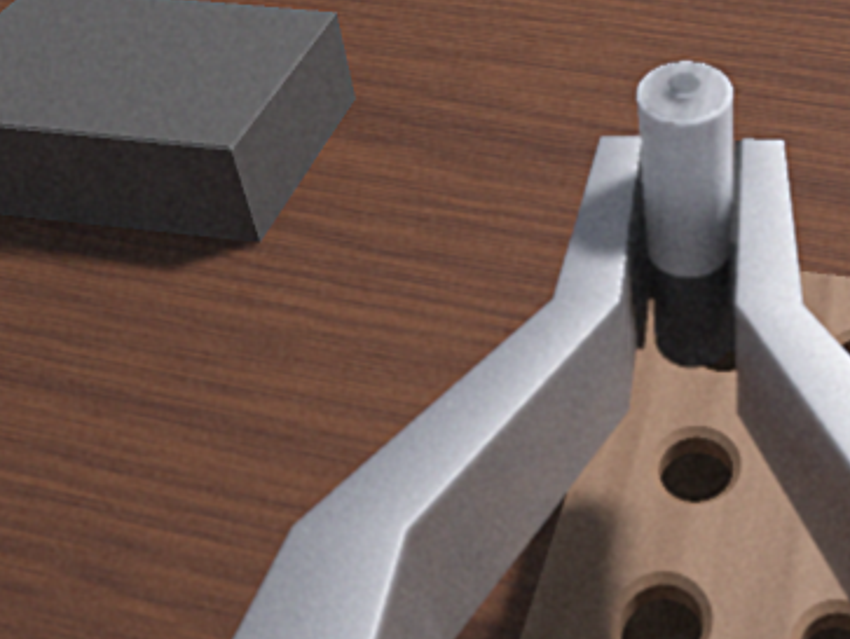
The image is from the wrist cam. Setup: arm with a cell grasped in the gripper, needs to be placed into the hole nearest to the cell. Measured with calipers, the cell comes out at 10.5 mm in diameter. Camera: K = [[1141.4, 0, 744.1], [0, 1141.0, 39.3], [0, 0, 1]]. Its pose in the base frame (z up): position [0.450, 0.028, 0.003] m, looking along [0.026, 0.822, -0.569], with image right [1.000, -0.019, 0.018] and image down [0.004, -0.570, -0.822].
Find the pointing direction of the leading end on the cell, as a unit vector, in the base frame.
[0.01, 0.06, -1.00]

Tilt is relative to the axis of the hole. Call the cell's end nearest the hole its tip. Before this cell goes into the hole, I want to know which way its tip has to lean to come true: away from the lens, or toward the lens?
Toward the lens

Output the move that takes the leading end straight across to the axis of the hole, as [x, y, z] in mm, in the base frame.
[0.1, 0.0, 0.0]

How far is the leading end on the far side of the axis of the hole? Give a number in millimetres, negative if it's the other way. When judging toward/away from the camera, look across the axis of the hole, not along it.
0.0
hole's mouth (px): (695, 464)
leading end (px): (693, 337)
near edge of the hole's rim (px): (696, 498)
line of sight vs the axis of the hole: 35°
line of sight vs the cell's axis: 37°
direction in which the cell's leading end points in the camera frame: [-0.01, 0.78, 0.62]
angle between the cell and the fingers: 90°
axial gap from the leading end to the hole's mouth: 28.0 mm
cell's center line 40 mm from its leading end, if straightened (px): (690, 102)
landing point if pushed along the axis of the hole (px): (694, 464)
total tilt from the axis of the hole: 4°
